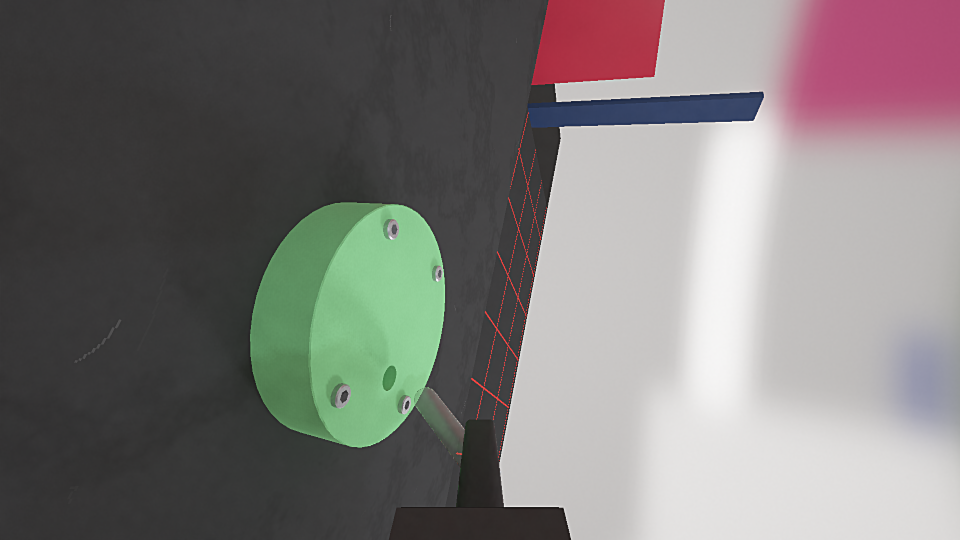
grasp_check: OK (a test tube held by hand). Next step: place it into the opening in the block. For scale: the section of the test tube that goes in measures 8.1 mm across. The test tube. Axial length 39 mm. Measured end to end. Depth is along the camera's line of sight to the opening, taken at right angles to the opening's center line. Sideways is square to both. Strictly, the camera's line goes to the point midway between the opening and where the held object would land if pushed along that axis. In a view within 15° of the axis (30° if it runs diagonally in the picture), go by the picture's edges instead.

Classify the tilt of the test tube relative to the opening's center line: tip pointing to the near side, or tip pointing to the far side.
Far side
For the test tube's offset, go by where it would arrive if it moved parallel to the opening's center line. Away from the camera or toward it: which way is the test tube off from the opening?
away
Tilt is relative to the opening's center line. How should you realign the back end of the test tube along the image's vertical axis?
Tilt it up
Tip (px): [419, 391]
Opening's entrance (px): [389, 378]
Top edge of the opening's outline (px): [392, 365]
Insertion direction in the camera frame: [-0.94, -0.09, 0.33]
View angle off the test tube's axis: 59°
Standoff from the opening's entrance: 8 mm
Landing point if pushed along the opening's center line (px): [398, 387]
